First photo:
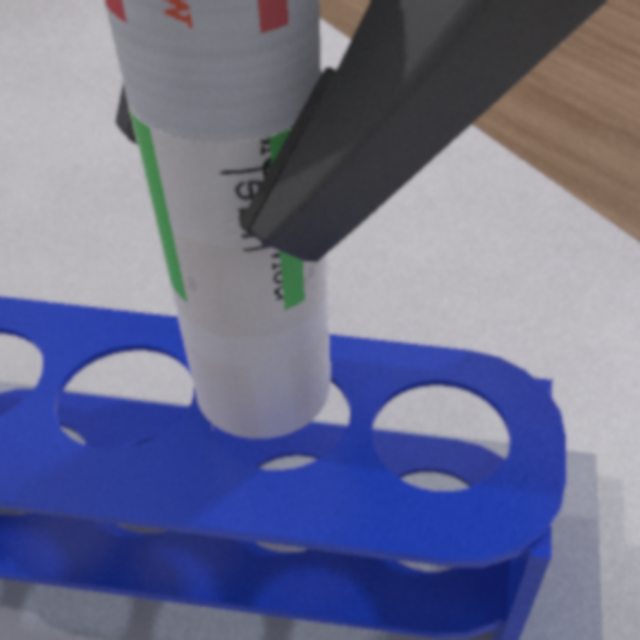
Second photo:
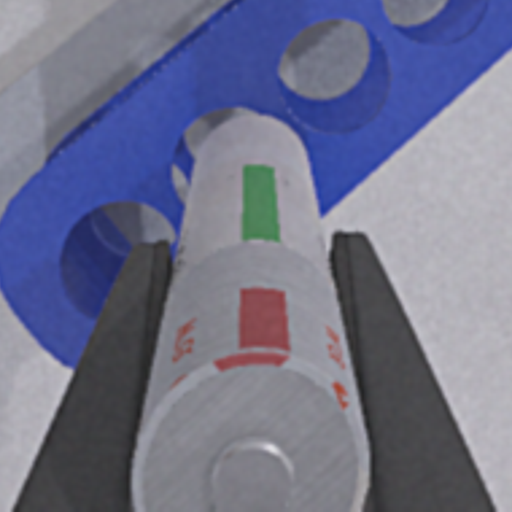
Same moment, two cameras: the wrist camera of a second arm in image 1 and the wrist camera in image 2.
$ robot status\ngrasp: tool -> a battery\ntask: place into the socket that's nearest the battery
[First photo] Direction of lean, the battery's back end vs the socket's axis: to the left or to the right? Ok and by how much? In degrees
Right, 1 deg

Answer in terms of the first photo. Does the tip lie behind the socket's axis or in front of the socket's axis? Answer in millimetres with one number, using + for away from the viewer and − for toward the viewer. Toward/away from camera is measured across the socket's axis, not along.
3

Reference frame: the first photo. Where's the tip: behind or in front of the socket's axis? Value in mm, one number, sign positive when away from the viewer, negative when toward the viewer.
3

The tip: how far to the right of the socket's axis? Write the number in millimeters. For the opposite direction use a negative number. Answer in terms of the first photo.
-2

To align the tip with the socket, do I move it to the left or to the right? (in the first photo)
Right
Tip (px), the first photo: [264, 387]
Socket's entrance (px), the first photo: [280, 412]
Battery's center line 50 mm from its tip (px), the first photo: [224, 79]
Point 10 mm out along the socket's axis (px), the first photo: [274, 370]
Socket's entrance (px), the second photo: [230, 167]
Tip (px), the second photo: [251, 171]
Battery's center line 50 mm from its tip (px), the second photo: [252, 337]
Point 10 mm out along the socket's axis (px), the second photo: [228, 187]
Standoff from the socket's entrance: 3 mm
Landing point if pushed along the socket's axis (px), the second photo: [251, 166]
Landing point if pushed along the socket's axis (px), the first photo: [266, 398]
